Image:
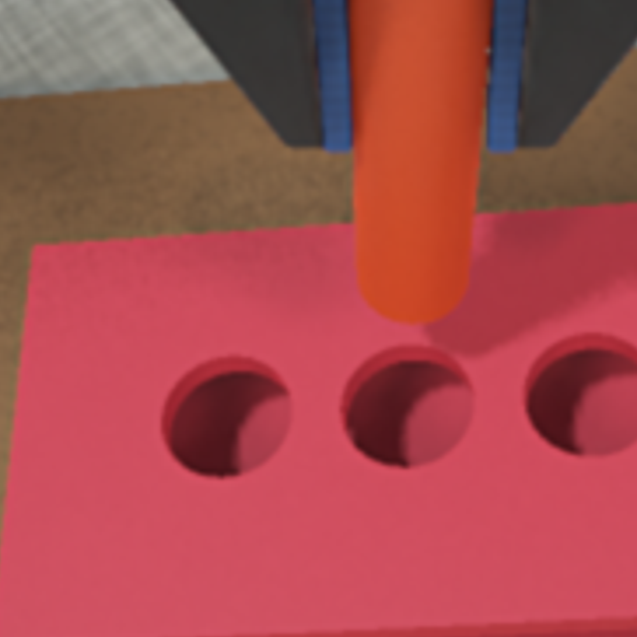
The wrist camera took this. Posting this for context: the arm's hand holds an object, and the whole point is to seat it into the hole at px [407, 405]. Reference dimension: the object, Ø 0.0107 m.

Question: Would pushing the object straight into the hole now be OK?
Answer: No. Tilt the object's top 7.7 deg left and 2.8 deg away from the camera, pivoting on its bottom. Move the object 4 mm left and 6 mm toward the camera. Then push it straight in.
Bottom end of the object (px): (412, 274)
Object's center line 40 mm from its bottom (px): (420, 25)
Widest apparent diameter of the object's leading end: 113 px
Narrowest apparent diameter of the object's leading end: 99 px
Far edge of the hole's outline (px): (390, 347)
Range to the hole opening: 18.3 cm
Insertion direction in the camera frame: [0.12, 0.48, 0.87]
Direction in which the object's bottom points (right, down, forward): [-0.02, 0.47, 0.88]
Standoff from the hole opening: 14 mm
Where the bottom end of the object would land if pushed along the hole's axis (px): (430, 340)
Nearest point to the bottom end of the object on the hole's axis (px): (387, 342)
